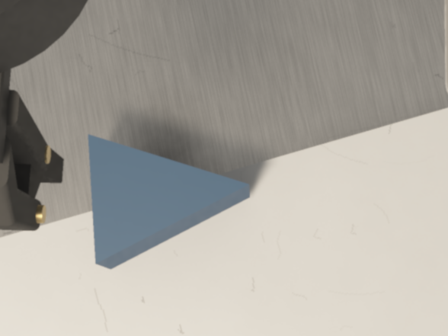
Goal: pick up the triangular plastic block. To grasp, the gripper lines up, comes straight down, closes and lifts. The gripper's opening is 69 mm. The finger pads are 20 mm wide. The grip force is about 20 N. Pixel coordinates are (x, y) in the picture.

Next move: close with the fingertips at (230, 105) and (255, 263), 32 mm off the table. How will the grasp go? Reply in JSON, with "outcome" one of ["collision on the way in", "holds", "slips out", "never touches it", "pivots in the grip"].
{"outcome": "holds"}
